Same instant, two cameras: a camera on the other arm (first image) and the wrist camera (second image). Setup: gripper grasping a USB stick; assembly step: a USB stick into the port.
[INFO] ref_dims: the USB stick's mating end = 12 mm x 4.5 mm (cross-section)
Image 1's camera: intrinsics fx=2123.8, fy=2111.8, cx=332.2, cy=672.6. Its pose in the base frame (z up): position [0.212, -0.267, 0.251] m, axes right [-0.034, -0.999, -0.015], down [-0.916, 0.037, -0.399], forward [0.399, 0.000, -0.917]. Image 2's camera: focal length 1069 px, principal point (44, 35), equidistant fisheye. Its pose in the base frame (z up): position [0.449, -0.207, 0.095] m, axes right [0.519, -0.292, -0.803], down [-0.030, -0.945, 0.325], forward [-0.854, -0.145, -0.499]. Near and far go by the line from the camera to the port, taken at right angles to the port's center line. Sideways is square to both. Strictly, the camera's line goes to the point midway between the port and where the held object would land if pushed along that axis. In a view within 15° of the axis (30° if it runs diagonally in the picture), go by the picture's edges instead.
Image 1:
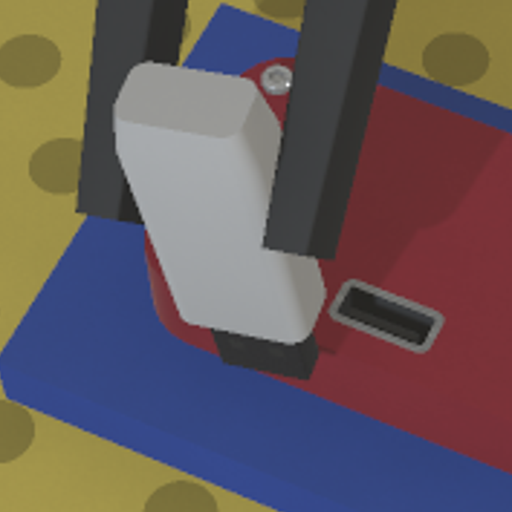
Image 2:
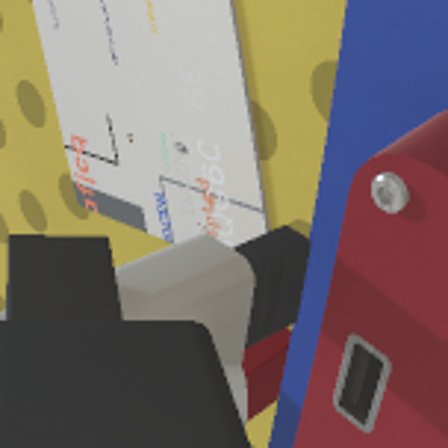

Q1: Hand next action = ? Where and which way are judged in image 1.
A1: Swing the USB stick's back end 8.2° right and 2.2° to the near side, pivoting on its leading end. Roll it 6.5° clockwise, as seen from its back end. Move the USB stick 14.9 mm right and 6.6 mm to the far side. Then slide it straight in.
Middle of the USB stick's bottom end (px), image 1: (271, 358)
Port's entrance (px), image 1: (386, 315)
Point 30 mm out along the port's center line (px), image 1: (388, 173)
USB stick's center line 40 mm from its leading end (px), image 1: (204, 158)
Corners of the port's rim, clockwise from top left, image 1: (351, 285), (436, 318), (421, 346), (335, 313)
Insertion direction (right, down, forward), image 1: [0.01, 0.40, 0.92]
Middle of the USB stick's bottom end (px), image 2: (292, 273)
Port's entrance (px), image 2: (360, 384)
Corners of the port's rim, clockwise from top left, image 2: (355, 340), (384, 362), (365, 426), (338, 405)
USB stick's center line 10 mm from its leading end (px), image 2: (233, 301)
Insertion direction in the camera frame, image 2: [0.80, -0.33, 0.50]
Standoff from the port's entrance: 1.0 mm
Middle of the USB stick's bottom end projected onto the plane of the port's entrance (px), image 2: (297, 269)
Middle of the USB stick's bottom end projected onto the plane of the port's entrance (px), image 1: (271, 363)
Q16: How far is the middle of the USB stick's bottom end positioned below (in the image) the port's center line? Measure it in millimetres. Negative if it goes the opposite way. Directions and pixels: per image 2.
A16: -16.0
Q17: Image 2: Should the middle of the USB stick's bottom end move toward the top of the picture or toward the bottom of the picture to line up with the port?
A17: Down
